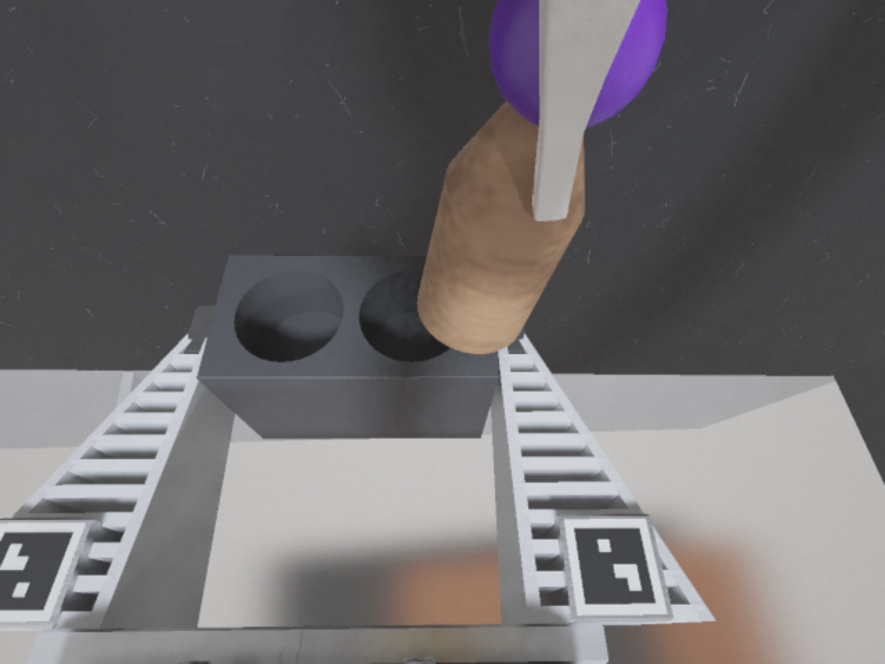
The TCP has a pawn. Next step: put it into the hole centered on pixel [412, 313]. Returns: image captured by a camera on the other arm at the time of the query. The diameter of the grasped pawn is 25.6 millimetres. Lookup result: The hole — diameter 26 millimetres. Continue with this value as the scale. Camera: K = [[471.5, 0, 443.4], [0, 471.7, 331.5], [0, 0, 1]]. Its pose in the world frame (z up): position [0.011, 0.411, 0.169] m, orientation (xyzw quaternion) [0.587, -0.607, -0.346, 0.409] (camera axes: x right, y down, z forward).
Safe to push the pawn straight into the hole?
No. Tilt the pawn's back end 10 degrees left and 7 degrees toward the camera, pivoting on its leading end. Move the pawn 14 mm left. Then push it straight in.
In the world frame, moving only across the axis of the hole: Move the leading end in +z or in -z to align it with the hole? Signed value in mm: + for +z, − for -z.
-2
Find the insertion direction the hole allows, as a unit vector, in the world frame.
[-1.00, 0.00, 0.06]
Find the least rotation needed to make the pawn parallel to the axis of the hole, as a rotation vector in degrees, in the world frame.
[1, -6, 11]
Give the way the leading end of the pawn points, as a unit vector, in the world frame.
[-0.97, 0.18, 0.16]
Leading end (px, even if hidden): (470, 309)
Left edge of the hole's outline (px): (359, 312)
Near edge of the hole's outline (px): (409, 362)
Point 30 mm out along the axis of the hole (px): (406, 230)
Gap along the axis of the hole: 3 mm
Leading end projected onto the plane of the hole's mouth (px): (469, 315)
